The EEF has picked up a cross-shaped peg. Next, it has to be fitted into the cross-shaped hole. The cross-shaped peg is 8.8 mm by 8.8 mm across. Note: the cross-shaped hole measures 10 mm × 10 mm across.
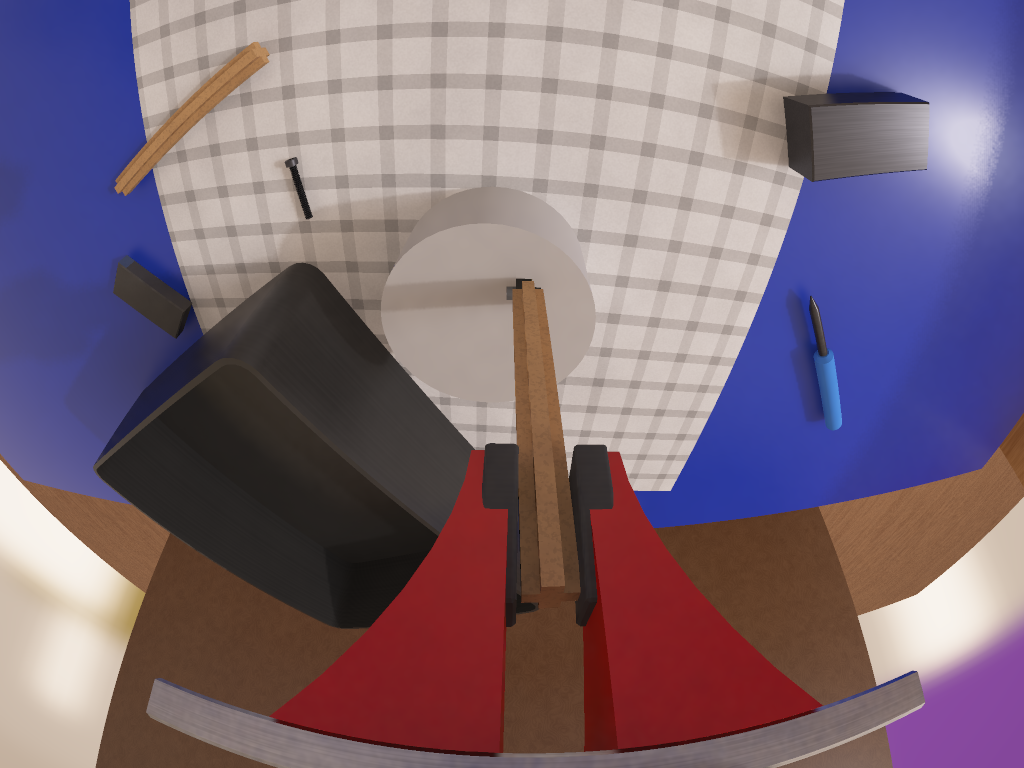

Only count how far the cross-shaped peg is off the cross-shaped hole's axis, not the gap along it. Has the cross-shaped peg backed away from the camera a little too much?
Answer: No
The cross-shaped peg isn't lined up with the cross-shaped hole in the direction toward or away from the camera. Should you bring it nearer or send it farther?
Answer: Farther
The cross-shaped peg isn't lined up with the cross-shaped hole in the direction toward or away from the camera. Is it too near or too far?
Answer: Too near
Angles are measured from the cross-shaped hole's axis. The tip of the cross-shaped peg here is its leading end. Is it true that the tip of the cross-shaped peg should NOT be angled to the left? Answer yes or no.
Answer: yes
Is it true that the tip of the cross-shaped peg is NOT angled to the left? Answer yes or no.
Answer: no
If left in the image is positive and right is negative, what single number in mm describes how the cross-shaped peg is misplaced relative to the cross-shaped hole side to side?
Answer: -1.2 mm
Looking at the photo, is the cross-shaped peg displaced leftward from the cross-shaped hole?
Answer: No
